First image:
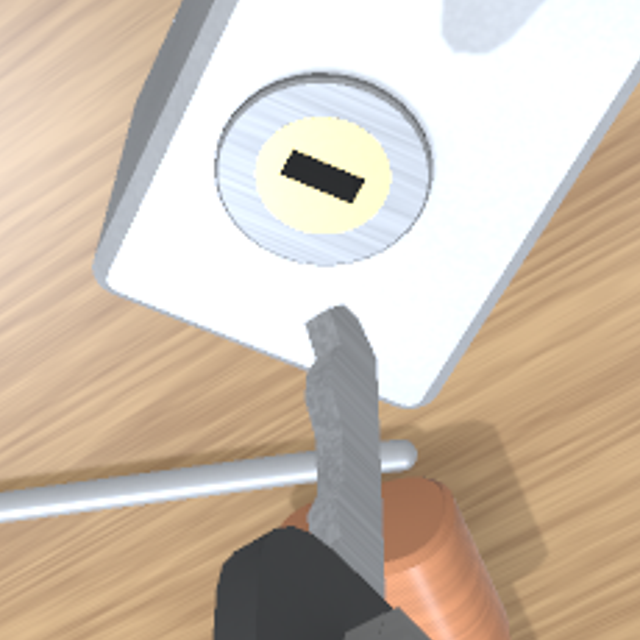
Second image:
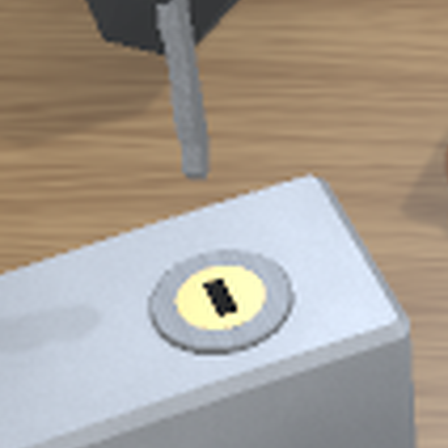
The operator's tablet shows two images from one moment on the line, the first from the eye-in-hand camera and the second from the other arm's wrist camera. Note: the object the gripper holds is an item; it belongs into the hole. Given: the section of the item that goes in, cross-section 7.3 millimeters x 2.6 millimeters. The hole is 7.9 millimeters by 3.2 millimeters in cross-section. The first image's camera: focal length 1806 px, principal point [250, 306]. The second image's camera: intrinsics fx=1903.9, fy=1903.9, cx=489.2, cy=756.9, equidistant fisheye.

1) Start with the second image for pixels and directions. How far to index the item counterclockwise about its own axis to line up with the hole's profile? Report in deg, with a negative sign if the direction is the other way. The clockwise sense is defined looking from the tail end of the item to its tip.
+28

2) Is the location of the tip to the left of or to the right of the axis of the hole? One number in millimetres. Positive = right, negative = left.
-0.4

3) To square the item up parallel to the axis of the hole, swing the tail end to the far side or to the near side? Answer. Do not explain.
Near side

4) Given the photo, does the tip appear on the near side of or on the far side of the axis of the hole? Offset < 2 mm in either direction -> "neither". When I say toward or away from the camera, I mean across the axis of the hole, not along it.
Far side
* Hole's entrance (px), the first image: [322, 176]
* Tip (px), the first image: [339, 319]
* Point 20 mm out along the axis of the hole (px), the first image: [313, 291]
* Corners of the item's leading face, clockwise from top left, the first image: [320, 318], [344, 303], [359, 319], [335, 334]
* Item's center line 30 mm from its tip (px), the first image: [341, 556]
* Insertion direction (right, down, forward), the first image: [0.08, -0.57, 0.82]
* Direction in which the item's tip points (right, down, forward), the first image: [0.04, -0.59, 0.81]
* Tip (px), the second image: [198, 174]
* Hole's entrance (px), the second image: [220, 297]
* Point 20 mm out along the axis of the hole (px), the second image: [205, 198]
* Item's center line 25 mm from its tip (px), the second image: [174, 30]
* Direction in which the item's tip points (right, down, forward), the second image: [0.02, 0.55, 0.84]
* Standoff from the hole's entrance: 22.3 mm
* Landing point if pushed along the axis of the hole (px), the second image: [215, 285]
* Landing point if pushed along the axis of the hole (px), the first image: [347, 188]
